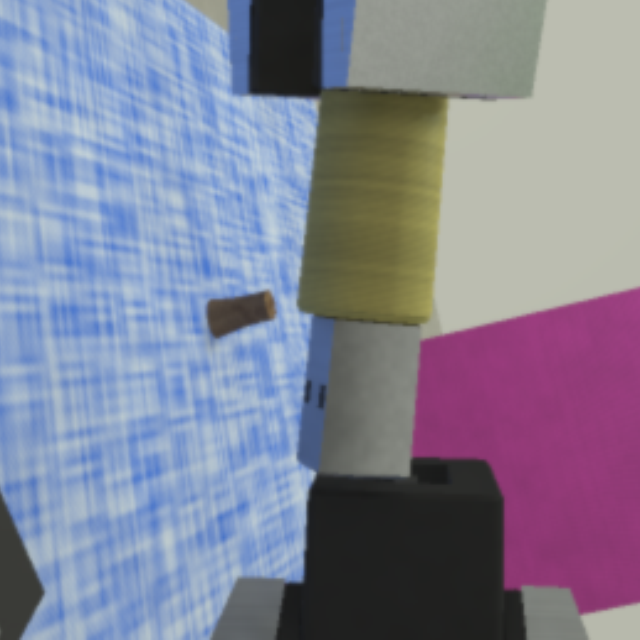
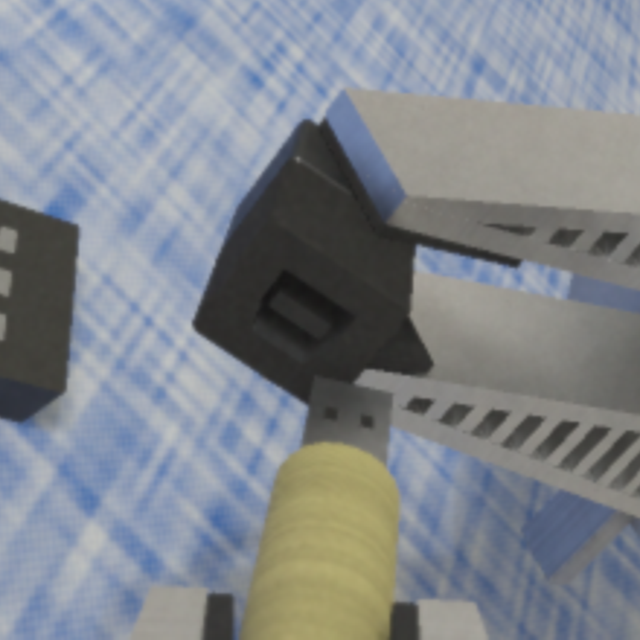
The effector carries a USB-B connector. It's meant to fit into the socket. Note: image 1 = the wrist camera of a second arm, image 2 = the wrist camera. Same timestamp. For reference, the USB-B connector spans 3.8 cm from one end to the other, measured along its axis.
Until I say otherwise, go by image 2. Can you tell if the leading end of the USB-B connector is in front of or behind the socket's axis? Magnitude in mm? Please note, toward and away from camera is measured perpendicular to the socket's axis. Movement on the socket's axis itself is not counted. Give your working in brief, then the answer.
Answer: Image 2: tip at (348, 414), socket at (298, 320)
Image 1: tip at (348, 469), socket at (406, 472)
Let g be the gap along the axis, d the offset away from image 2's camera, and s the offset to the right in image 2
s ≈ 6.6 mm
In image 2 it looks 7.5 mm out along the axis: 0.58 g + 0.82 d - 0.04 s = 7.5
In image 1 it looks 0.1 mm out along the axis: 0.98 g - 0.07 d - 0.16 s = 0.1
Solving: g = 1.8 mm, d = 8.2 mm
=> behind, 8.2 mm
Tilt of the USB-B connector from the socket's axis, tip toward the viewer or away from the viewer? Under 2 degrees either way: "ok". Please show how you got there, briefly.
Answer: If it were straight, the USB-B connector would be seen about 39° from end-on
It's seen about 35° from end-on
Its back end leans 39 - 35 = 4° toward the viewer, so its tip points away from the viewer
=> away
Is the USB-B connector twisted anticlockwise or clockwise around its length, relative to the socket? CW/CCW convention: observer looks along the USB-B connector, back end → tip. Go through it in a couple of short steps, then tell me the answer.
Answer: Across its tip, its midline runs from (309, 405) to (387, 423)
Matched to the socket, that would run from (315, 392) to (380, 436)
So it's rolled about 25° anticlockwise
=> anticlockwise
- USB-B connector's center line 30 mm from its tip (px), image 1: (383, 111)
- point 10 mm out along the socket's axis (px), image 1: (409, 357)
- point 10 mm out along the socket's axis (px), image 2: (283, 383)
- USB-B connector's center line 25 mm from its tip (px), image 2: (320, 605)
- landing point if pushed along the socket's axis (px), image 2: (349, 402)
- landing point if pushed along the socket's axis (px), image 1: (347, 493)
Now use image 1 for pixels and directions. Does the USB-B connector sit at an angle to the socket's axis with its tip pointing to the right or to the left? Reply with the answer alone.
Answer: left
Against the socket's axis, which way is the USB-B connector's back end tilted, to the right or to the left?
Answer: right
